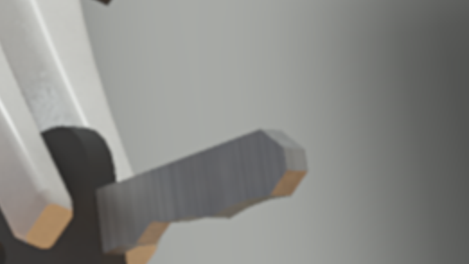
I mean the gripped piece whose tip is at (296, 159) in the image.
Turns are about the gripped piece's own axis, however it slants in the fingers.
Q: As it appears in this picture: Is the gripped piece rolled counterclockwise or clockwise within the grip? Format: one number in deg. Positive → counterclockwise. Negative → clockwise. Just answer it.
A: 18.4

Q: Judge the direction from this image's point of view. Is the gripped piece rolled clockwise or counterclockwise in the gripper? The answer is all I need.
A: counterclockwise

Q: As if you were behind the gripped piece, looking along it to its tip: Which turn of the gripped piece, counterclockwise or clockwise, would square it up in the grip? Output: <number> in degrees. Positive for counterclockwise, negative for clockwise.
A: 18.4
